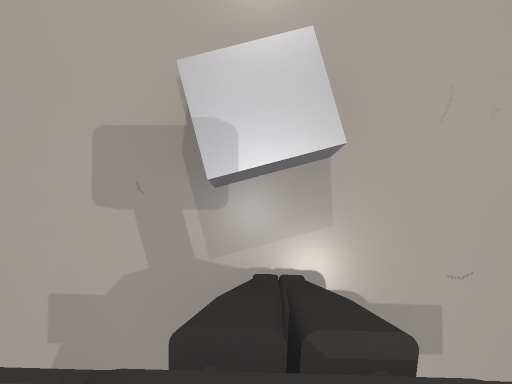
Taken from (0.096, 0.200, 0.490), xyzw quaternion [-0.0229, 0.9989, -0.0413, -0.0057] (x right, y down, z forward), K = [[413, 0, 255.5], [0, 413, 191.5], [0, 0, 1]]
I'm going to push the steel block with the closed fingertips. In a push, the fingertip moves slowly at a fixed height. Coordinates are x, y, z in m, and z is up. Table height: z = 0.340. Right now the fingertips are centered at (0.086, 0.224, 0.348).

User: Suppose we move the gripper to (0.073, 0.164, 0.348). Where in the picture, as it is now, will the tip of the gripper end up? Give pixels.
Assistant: (321, 125)

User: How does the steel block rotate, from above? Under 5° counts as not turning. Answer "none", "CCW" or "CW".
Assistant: CCW

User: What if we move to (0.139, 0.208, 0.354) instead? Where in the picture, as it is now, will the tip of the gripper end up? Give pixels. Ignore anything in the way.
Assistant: (118, 243)

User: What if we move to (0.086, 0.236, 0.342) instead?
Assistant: (275, 330)
